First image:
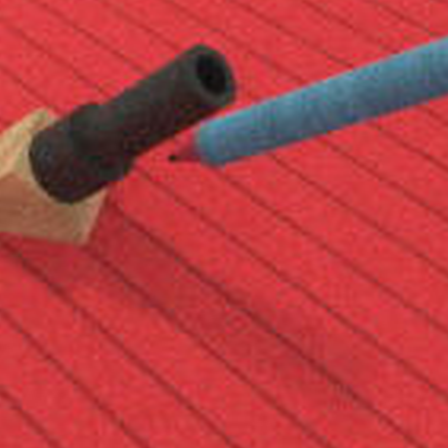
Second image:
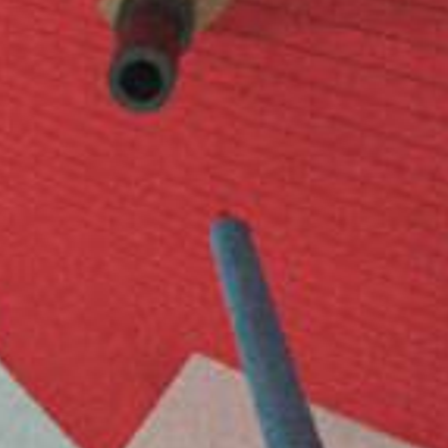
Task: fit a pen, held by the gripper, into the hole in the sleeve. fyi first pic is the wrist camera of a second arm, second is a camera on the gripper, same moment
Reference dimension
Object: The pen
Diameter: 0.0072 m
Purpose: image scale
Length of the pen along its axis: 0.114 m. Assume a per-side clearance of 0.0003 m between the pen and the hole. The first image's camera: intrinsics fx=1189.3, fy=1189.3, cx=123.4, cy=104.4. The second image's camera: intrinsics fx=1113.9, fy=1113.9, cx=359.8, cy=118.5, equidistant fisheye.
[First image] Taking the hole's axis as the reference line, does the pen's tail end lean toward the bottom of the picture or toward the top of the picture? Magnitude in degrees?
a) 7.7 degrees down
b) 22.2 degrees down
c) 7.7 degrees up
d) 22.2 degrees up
a
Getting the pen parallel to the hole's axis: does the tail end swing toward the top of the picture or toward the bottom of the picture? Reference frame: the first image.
Up
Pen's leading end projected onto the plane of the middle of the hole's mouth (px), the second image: [223, 200]
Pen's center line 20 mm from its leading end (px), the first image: [265, 127]
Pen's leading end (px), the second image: [223, 210]
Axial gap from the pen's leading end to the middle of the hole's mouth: 3.9 mm
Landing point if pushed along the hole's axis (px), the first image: [152, 168]
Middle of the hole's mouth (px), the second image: [140, 81]
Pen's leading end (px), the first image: [169, 159]
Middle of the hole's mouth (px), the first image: [211, 75]
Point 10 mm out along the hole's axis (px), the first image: [252, 50]
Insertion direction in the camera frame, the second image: [-0.10, -0.37, 0.92]
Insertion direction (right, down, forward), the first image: [-0.64, 0.40, 0.66]
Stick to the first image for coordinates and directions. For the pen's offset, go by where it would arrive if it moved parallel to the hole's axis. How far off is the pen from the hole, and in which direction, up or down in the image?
8.4 mm down
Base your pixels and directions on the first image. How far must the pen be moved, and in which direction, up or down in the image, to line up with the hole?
8.4 mm up
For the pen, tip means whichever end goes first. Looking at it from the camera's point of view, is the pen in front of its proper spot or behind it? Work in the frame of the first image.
front
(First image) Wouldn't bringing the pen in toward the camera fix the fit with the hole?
No
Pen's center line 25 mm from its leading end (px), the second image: [244, 282]
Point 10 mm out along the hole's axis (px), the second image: [135, 101]
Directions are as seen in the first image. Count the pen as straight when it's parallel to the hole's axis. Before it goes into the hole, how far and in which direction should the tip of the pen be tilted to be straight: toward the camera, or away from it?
3.1° toward the camera
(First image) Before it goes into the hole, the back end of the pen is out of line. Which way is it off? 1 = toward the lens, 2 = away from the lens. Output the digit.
1
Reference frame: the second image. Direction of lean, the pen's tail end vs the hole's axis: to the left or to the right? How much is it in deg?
8.3 degrees right
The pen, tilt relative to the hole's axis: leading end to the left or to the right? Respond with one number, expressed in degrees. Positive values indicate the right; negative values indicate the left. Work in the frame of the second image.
-8.3
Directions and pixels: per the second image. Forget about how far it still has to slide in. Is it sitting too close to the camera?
No
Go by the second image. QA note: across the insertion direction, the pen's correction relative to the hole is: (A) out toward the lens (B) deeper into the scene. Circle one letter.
A
